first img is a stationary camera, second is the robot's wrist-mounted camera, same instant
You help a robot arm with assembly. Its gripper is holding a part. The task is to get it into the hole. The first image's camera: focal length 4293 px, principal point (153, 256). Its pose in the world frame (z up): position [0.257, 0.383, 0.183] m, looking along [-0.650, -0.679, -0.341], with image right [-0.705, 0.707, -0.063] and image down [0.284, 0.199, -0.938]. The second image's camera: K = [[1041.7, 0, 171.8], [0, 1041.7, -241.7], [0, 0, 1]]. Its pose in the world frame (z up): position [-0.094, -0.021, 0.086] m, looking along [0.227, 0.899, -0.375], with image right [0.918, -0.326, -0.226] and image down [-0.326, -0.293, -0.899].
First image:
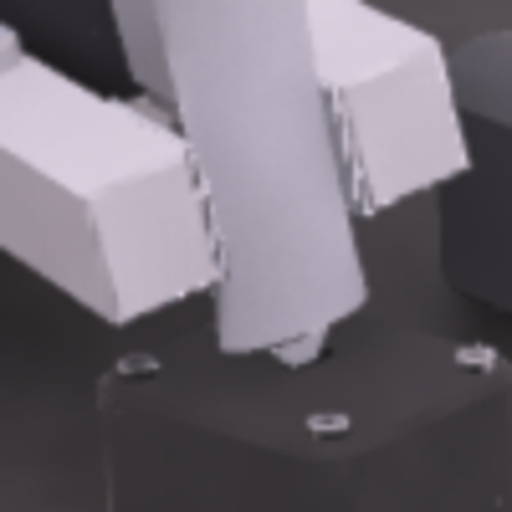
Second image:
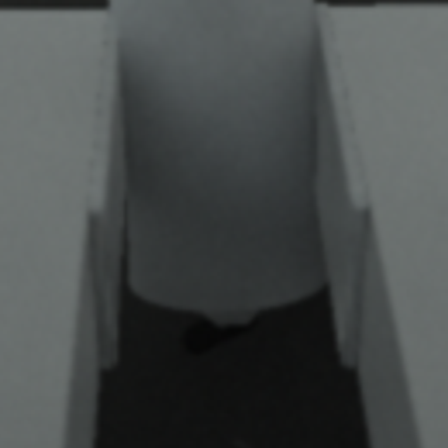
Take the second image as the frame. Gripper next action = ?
Swing the part's upper end 9.5° left, pivoting on its lower end. Turn it 19.8° counterclockwise, as seen from its upper end. Shift the part 1 mm left. Then slide it straight in.
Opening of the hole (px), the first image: (309, 358)
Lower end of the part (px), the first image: (301, 359)
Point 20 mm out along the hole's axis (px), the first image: (300, 200)
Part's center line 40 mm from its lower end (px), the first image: (242, 55)
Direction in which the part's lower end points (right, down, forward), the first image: [0.18, 0.88, 0.44]
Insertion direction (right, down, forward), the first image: [0.06, 0.94, 0.34]
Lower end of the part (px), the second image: (232, 317)
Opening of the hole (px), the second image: (220, 327)
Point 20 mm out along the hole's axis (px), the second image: (174, 174)
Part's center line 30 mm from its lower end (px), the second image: (215, 60)
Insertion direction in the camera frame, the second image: [0.23, 0.90, 0.37]
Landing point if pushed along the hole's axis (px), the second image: (232, 320)
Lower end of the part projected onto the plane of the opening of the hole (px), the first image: (301, 362)
